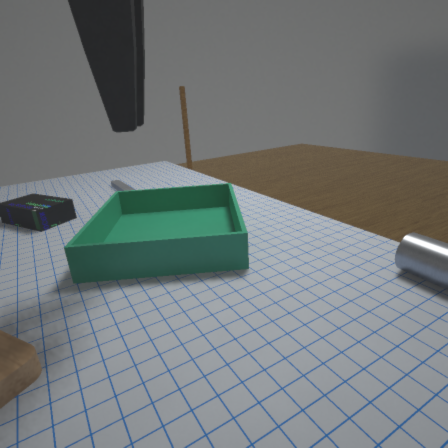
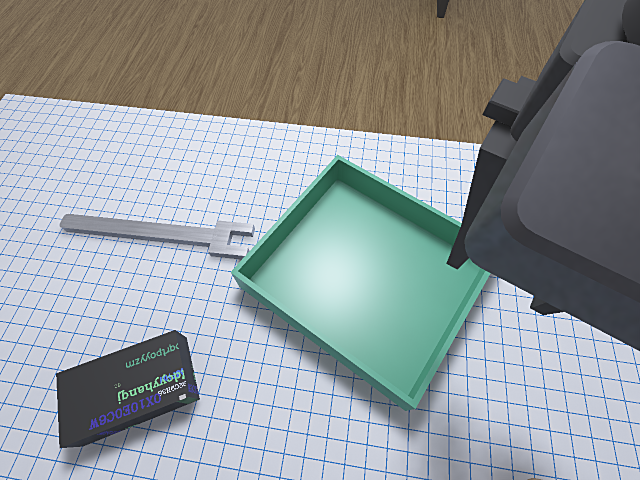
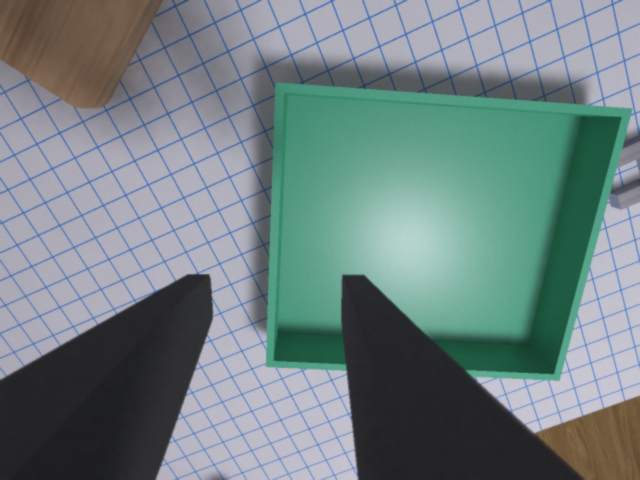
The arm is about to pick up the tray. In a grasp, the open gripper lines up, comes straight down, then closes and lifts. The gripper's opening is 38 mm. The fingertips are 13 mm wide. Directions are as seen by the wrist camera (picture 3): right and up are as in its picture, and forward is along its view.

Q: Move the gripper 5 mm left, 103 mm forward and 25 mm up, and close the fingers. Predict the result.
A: It's held firmly, and lifts cleanly.

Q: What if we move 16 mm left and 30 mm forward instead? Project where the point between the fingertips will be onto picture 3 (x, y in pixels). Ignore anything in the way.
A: (242, 284)

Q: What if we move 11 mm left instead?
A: (240, 295)

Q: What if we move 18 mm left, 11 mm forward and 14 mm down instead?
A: (224, 336)

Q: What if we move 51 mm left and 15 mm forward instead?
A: (126, 289)
